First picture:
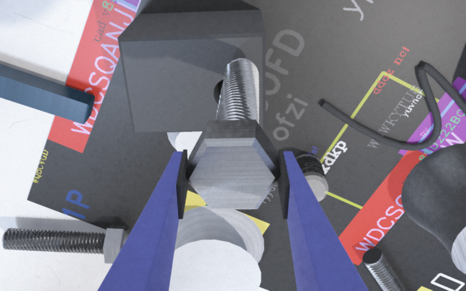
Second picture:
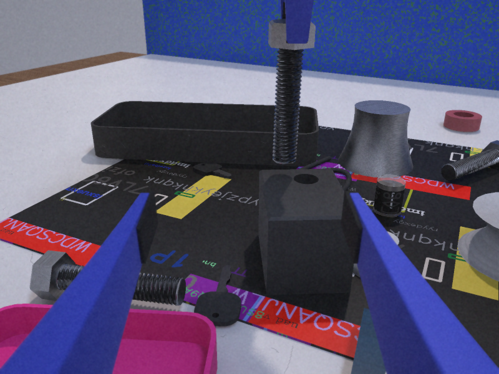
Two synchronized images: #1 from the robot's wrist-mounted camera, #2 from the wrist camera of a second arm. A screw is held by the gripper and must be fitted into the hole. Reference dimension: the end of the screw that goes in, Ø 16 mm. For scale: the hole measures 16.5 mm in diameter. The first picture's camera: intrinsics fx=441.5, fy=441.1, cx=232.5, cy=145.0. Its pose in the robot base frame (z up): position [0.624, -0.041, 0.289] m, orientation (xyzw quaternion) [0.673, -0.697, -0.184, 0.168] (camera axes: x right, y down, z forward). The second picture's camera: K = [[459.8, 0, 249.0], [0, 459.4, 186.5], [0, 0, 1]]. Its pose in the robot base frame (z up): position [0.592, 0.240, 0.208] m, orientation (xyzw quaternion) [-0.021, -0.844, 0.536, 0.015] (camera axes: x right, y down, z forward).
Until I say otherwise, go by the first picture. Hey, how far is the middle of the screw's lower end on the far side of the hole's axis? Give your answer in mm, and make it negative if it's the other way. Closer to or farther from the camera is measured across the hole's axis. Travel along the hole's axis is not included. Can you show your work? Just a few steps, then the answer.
The first picture: tip at [241, 73], hole at [229, 93]
The second picture: tip at [284, 160], hole at [306, 178]
Let g be the gap along the axis, d the offset away from the first picture's camera, and s the offset to the right in the first picture
s ≈ 5.5 mm
In the first picture it looks -9.4 mm out along the axis: 0.38 g + 0.93 d - 0.03 s = -9.4
In the second picture it looks 11.5 mm out along the axis: 0.91 g + 0.05 d + 0.4 s = 11.5
Solving: g = 11.0 mm, d = -14.4 mm
So: -14.4
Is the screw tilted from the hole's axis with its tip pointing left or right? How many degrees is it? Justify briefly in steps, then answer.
Tip at [241, 73]
50 mm back along its center line: [237, 122]
If it were straight, that would be at [242, 120]
The difference has a component of 5.2 px left
At about 2.75 px/mm, that's 5.2 / 2.75 = 1.9 mm
Its tail end leans asin(1.9 / 50) = 2° that way, so its tip points right
So: Right, 2°
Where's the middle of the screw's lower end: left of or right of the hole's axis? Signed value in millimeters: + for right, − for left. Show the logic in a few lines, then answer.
Tip at [241, 73], hole at [229, 93]
Gap along the axis ≈ 11.0 mm
Pushed straight in, it lands at [241, 66]
Its miss has a component of 11.3 px right
Scale that way ≈ 2.03 px/mm
Offset = 11.3 / 2.03 = 5.6 mm
So: 5.6
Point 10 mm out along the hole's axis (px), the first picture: [229, 101]
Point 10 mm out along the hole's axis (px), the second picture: [306, 164]
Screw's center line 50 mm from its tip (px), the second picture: [288, 85]
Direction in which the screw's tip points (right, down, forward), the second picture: [-0.02, 0.89, 0.46]
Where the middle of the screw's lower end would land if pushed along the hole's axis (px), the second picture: [283, 175]
